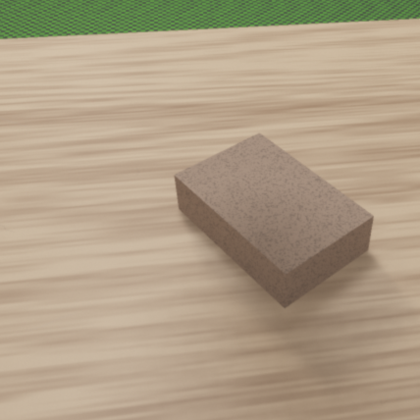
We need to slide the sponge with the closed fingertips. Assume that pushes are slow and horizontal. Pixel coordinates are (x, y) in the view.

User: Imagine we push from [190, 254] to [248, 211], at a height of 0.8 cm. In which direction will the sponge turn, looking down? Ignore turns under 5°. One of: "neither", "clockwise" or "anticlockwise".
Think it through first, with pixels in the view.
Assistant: In the view, it goes mostly right.
The center of mass is at [270, 212]. Projected to the push's height, it's at [270, 219].
The push's line passes above the center of mass.
Pushing right, above the center of mass, turns it clockwise.
Answer: clockwise
